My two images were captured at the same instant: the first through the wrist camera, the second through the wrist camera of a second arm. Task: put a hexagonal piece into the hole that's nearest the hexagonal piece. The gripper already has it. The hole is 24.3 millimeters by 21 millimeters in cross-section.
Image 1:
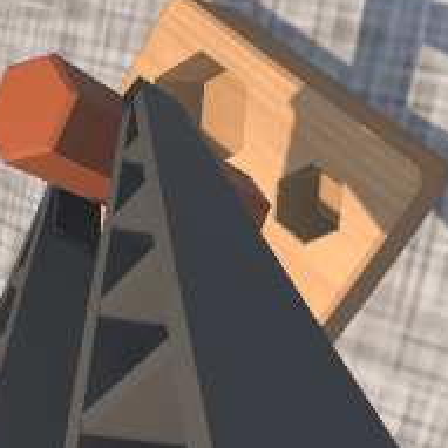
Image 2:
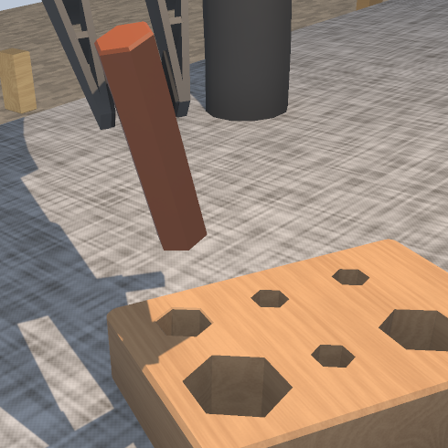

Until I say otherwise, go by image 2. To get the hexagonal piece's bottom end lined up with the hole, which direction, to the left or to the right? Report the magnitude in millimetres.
0 mm

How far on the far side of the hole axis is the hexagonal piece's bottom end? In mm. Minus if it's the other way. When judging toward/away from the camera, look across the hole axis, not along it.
-1

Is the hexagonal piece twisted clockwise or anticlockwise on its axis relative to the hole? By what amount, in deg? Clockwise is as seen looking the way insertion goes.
Clockwise, 11 deg

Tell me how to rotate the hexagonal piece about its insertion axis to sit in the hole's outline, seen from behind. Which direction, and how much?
Counterclockwise, 11 degrees

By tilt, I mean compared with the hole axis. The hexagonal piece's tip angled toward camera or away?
away

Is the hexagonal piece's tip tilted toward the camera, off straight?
No.

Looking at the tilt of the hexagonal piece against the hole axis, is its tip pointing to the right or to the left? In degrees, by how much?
Right, 12 deg
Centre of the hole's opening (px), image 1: (307, 204)
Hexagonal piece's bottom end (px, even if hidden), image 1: (235, 214)
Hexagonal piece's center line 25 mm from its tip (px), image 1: (189, 191)
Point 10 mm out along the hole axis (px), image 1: (292, 207)
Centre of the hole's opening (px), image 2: (183, 321)
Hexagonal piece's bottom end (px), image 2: (182, 236)
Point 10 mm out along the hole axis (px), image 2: (183, 301)
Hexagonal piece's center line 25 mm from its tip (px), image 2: (167, 186)
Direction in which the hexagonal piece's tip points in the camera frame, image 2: [0.30, 0.67, 0.68]
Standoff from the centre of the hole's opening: 41 mm
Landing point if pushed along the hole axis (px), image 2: (184, 322)
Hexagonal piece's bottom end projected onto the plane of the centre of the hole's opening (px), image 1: (305, 201)

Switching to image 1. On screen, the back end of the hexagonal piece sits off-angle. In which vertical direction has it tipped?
Up
